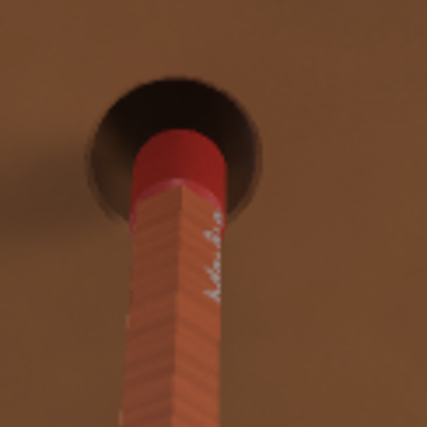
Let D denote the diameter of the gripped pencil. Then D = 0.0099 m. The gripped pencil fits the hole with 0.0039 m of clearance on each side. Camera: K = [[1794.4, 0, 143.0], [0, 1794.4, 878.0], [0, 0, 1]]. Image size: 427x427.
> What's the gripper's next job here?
Swing the gripped pencil's back end 2° right, pivoting on its leading end. Then slide it straight in.

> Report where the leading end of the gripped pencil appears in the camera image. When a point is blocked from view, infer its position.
(179, 168)

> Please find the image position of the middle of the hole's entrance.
(173, 162)

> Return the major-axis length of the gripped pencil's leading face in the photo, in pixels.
74

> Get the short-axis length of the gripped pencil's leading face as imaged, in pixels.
69

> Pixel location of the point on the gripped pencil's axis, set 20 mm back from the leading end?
(175, 273)

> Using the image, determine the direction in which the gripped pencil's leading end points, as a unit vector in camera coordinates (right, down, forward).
[0.04, -0.77, 0.63]

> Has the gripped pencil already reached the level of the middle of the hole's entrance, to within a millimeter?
yes

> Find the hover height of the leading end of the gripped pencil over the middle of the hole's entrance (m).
0.0003

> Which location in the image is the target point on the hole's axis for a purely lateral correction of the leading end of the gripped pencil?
(173, 164)

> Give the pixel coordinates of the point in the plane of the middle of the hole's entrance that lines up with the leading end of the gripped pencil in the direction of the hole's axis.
(179, 167)

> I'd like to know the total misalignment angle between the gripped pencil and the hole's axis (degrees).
2
